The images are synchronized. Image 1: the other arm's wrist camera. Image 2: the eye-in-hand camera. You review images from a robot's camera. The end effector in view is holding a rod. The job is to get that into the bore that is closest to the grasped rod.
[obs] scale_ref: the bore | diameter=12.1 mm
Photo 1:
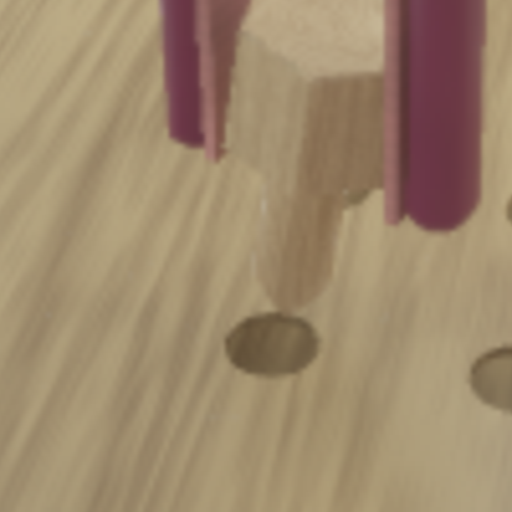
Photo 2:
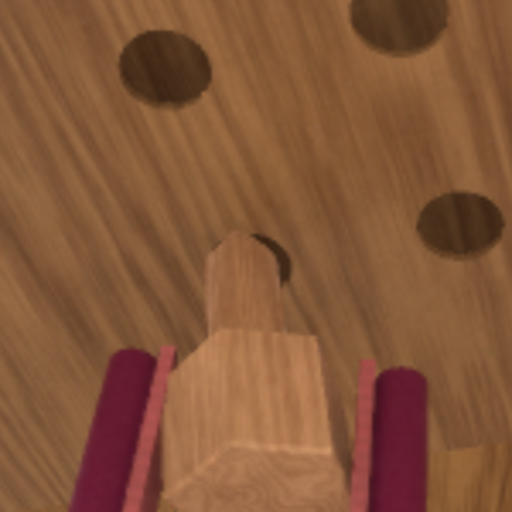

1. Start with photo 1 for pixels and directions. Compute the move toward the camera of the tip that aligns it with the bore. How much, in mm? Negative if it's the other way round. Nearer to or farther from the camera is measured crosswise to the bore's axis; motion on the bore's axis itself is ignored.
5.7

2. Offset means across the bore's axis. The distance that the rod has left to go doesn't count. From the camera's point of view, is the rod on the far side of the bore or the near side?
The far side

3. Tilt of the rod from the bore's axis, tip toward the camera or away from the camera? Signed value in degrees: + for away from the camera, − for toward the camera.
7

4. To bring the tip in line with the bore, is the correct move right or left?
Left

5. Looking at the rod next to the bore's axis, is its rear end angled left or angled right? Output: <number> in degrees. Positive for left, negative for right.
-8
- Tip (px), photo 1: (286, 304)
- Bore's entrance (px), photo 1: (272, 344)
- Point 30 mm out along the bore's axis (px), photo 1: (265, 148)
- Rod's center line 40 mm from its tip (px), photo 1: (327, 64)
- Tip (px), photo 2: (238, 240)
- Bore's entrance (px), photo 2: (250, 266)
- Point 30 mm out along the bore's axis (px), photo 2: (224, 417)
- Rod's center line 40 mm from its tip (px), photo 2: (259, 459)
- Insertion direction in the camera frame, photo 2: [0.09, -0.73, 0.67]
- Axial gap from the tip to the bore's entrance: 1.5 mm
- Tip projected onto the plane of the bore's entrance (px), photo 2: (239, 233)
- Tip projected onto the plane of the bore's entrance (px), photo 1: (286, 313)

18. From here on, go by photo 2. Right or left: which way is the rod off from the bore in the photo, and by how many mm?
Left, 2.4 mm

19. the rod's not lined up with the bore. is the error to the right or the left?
to the left
